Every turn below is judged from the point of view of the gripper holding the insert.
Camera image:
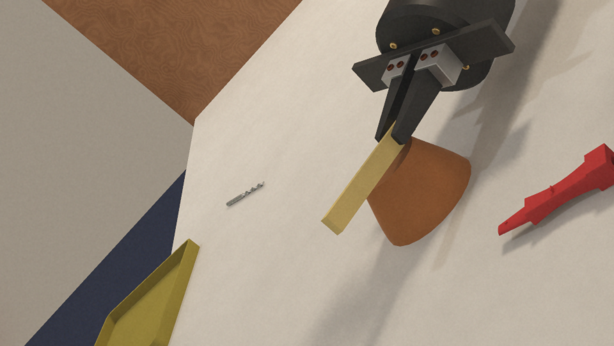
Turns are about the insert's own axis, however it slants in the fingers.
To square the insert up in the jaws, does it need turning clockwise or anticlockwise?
anticlockwise
